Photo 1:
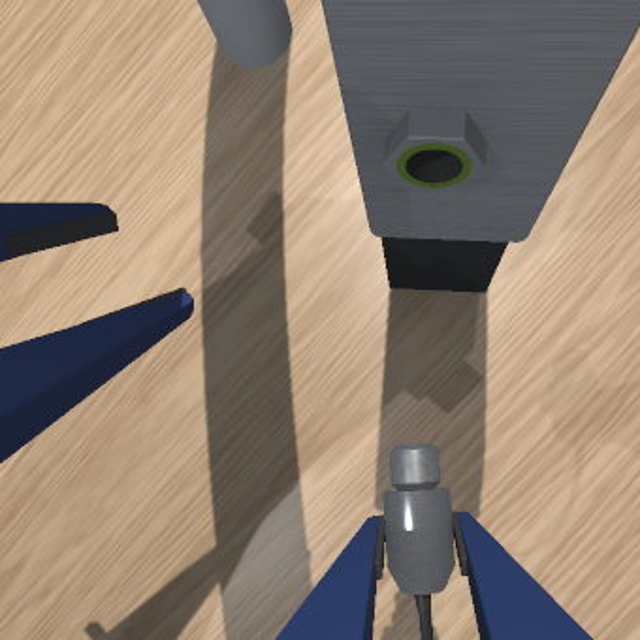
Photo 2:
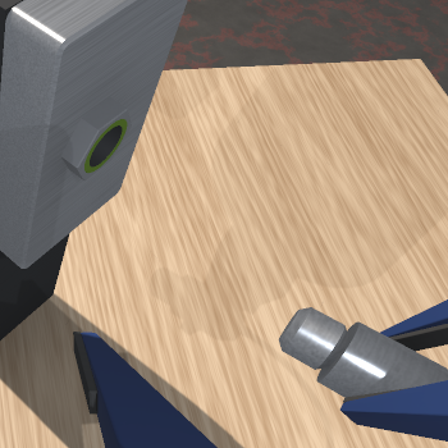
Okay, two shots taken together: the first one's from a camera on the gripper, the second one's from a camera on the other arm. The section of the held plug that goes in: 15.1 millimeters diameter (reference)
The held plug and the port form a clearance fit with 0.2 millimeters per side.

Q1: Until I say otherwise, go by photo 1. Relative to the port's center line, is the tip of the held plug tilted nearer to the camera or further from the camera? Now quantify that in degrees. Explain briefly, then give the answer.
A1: If it were straight, the held plug would be seen about 90° from end-on
It's seen about 86° from end-on
Its back end leans 90 - 86 = 4° nearer to the camera, so its tip points further from the camera
=> 4° further

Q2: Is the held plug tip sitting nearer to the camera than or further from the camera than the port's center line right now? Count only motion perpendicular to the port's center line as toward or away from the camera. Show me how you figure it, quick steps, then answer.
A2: Photo 1: tip at [413, 443], port at [433, 167]
Photo 2: tip at [288, 324], port at [105, 146]
Let g be the gap along the axis, d the offset away from photo 1's camera, and s the offset to the right in photo 1
s ≈ 0.0 mm
In photo 1 it looks 71.8 mm out along the axis: 0.86 g + 0.51 d = 71.8
In photo 2 it looks 10.8 mm across the axis (down is positive): 0.66 d - 0.75 s = 10.8
Solving: g = 73.8 mm, d = 16.4 mm
=> further

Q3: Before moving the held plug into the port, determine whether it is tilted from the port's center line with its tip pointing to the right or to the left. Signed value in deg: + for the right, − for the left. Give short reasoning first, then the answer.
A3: Tip at [413, 443]
30 mm back along its center line: [419, 543]
If it were straight, that would be at [406, 542]
The difference has a component of 13.4 px to the right
At about 3.33 px/mm, that's 13.4 / 3.33 = 4.0 mm
Its back end leans asin(4.0 / 30) = 8° that way, so its tip points to the left
=> -8
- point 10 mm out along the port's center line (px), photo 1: [431, 204]
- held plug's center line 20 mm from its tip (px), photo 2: [359, 364]
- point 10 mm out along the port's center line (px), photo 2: [130, 164]
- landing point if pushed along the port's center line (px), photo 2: [95, 180]
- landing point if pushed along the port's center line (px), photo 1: [431, 199]

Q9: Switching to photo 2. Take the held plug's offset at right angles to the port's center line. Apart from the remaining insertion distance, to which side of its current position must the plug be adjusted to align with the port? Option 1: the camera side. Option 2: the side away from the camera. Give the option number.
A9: 1

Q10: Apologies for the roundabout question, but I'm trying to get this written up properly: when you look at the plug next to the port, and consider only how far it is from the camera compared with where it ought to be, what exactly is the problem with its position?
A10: It's too far from the camera
